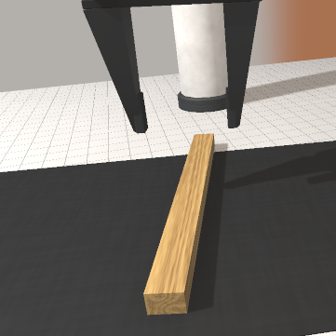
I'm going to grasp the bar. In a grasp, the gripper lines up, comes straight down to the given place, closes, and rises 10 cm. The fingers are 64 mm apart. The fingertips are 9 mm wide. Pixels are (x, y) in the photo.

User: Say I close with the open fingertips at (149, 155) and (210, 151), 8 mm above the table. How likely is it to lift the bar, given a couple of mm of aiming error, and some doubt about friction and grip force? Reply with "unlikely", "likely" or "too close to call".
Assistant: too close to call
